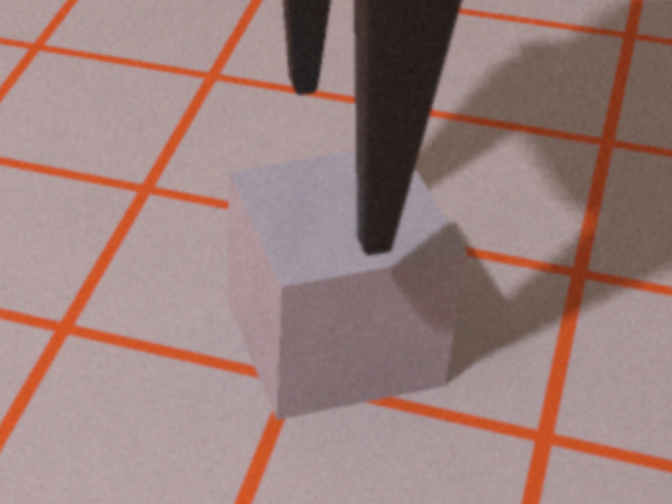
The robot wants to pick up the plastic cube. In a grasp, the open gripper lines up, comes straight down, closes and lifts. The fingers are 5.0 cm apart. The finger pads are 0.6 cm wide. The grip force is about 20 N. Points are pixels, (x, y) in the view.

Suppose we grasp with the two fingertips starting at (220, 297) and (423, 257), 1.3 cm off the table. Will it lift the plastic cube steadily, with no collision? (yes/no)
yes
